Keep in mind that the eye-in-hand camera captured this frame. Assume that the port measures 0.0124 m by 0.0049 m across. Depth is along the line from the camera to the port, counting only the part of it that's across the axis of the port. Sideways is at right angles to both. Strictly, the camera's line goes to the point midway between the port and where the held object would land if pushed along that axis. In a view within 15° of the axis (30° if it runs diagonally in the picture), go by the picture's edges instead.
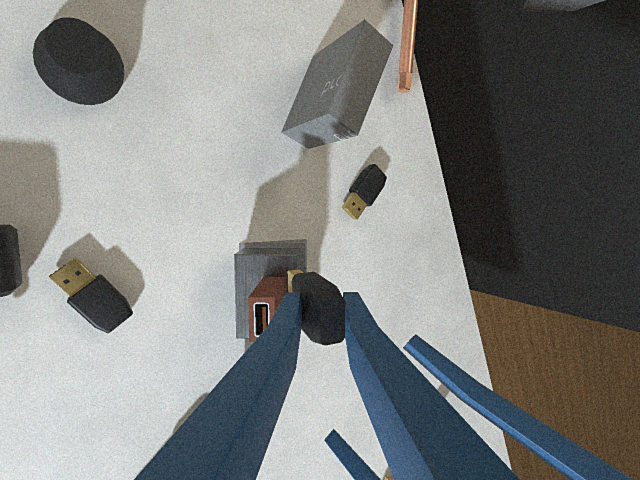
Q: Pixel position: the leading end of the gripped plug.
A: [294, 286]
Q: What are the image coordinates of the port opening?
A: [261, 319]
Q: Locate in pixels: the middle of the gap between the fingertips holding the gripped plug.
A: [322, 309]
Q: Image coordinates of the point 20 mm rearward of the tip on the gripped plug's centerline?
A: [314, 304]
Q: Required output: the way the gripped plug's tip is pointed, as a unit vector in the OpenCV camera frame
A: [-0.36, -0.16, 0.92]
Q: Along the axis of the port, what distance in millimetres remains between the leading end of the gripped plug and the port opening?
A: 7.9 mm
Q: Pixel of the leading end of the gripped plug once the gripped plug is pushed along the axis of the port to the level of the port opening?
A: [295, 281]
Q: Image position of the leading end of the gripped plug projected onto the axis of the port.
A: [258, 327]
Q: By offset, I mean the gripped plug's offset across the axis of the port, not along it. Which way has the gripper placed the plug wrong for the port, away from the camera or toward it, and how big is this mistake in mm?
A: Toward the camera, 18.9 mm.
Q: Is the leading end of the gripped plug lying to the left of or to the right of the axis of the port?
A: right
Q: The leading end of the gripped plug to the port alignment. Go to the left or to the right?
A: left
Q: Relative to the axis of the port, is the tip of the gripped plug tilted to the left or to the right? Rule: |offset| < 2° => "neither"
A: left
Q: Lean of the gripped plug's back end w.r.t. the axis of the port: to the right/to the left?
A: right
